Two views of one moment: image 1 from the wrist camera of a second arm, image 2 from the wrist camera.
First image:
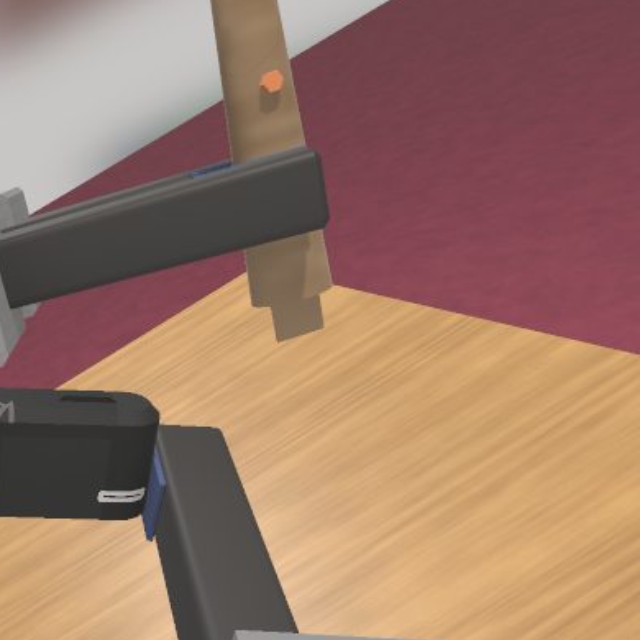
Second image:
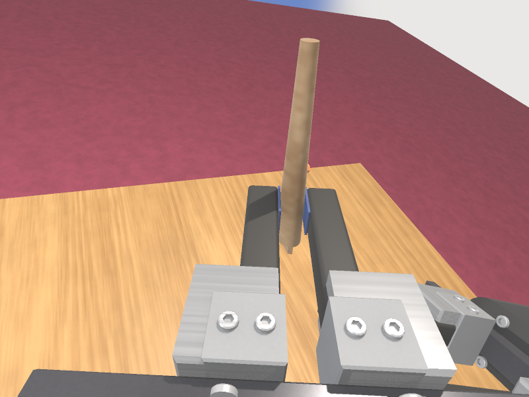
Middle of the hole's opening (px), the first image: x=87, y=399
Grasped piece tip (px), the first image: x=298, y=334
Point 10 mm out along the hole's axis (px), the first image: x=95, y=332
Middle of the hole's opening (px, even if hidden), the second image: x=376, y=308
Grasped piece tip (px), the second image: x=286, y=248
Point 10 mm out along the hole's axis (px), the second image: x=383, y=282
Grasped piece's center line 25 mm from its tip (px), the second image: x=291, y=201
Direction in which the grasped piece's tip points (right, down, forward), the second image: [-0.03, 0.82, 0.58]
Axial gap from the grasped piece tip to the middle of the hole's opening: 3 mm
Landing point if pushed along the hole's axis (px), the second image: x=285, y=255
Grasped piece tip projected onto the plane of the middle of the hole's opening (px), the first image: x=293, y=353

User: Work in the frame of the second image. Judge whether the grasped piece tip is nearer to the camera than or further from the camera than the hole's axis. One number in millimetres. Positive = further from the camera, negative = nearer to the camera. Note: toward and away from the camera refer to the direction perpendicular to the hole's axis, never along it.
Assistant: +23

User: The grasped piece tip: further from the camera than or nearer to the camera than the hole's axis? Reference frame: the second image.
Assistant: Further

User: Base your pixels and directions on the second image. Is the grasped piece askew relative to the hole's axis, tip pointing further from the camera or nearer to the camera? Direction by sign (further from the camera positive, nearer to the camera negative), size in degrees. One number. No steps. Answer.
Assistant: +21

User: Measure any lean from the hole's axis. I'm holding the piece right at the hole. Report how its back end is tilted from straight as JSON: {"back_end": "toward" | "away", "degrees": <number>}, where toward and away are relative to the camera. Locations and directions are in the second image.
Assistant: {"back_end": "toward", "degrees": 21}

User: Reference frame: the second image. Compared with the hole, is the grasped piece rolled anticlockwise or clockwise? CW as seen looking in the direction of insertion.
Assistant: Anticlockwise

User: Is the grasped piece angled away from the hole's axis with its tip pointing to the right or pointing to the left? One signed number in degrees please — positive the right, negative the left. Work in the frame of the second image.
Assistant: 0

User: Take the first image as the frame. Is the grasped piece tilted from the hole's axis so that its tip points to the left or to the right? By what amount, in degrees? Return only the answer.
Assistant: Right, 21°
